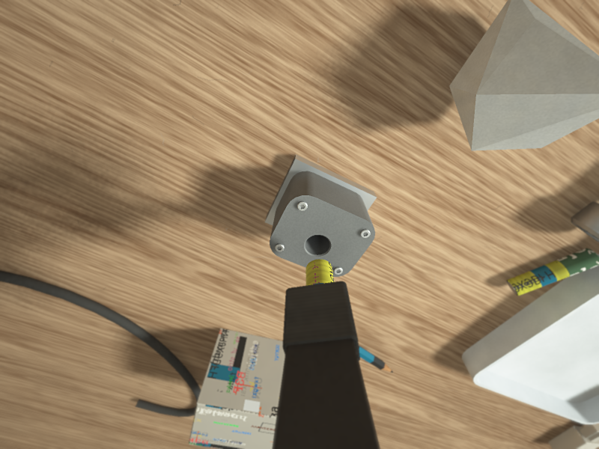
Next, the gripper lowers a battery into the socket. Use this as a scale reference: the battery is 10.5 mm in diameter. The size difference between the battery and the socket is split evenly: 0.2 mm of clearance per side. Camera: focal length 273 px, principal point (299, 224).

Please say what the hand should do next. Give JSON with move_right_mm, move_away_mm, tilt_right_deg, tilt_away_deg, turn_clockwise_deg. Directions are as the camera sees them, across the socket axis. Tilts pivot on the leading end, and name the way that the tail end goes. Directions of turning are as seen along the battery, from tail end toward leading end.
{"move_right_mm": -0.1, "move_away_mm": 0.0, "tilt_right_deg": 0, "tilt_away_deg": 0, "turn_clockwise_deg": 0}

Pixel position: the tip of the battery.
(319, 269)

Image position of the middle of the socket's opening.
(317, 245)

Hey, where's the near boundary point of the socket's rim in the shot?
(316, 235)

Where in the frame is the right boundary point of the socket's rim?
(330, 245)

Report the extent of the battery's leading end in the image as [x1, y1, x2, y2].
[306, 258, 331, 278]

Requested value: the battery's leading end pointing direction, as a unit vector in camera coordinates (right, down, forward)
[0.02, -0.52, 0.86]

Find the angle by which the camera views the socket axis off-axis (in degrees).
36

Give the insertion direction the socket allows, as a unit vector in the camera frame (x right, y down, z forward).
[0.02, -0.52, 0.86]

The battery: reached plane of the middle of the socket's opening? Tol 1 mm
no

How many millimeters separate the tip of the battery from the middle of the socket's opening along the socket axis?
15.5 mm

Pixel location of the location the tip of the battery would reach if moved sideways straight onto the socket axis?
(318, 269)

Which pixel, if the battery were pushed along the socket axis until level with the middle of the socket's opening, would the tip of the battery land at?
(317, 245)
